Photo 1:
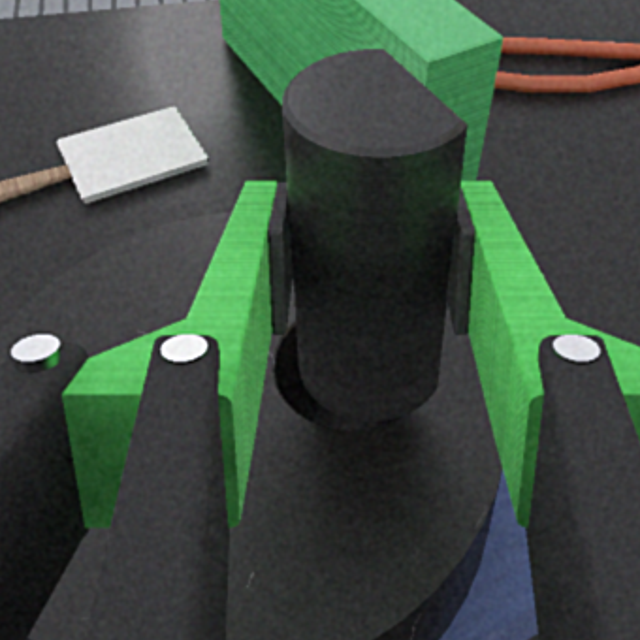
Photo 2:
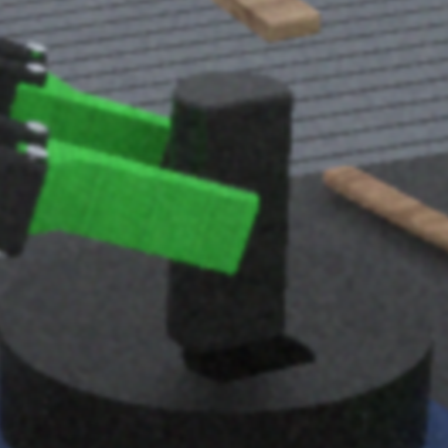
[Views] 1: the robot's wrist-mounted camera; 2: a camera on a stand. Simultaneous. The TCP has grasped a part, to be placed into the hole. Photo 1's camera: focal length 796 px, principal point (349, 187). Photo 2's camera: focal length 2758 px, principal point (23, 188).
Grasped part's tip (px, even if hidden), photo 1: (370, 362)
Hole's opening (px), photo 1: (351, 361)
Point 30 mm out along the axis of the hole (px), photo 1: (351, 254)
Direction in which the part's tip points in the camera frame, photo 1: [0.00, 0.77, 0.63]
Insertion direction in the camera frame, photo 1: [0.00, 0.77, 0.63]
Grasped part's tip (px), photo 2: (224, 333)
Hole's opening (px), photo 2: (247, 355)
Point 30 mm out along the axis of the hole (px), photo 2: (251, 237)
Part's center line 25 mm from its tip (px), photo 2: (227, 234)
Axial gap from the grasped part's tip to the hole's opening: 7 mm
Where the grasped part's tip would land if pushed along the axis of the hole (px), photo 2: (224, 362)
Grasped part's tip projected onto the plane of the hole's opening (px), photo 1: (370, 385)

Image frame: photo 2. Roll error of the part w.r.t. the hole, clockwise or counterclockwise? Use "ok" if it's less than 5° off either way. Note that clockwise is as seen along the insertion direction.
ok

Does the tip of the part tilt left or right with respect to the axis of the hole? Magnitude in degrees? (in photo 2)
0°

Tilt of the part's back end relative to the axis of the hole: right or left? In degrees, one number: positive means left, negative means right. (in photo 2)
0

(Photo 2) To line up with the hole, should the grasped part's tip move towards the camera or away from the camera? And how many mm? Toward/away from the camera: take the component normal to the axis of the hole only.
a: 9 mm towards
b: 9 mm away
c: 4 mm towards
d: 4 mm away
d

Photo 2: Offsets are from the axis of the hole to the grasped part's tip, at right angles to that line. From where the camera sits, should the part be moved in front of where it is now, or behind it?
behind

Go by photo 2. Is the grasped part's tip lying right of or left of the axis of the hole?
Left

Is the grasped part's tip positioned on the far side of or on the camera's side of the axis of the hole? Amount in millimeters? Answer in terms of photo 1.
6 mm to the camera's side

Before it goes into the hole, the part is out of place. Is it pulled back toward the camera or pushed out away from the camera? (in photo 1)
Pulled back
